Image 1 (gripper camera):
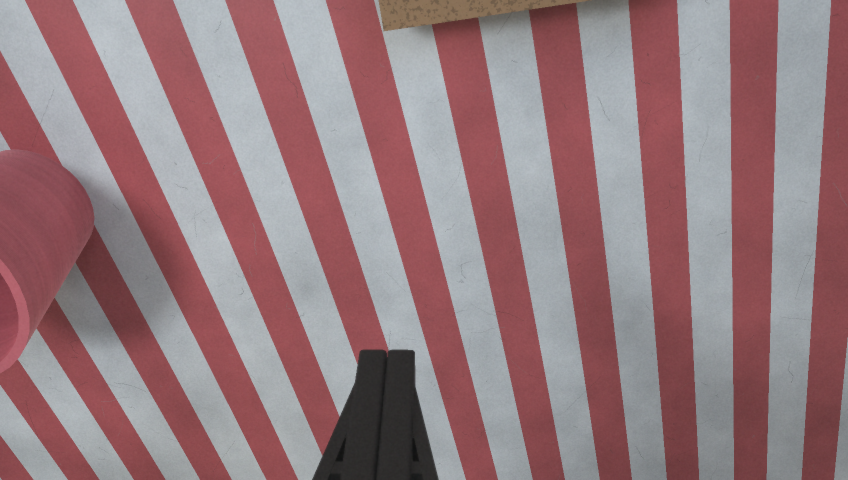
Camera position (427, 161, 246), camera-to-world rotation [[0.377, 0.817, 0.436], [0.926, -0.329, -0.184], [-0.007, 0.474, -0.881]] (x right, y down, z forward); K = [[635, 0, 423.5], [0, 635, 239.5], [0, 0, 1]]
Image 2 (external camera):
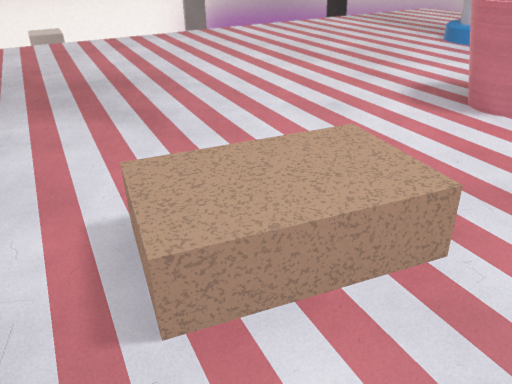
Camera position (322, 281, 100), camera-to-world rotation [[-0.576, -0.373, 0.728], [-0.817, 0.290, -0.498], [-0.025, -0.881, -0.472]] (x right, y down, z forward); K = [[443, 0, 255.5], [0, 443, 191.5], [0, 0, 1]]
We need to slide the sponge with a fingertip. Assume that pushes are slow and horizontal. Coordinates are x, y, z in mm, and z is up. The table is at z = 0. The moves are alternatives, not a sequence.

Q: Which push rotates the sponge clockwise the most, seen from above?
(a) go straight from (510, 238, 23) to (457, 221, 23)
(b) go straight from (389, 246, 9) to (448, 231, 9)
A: (b)
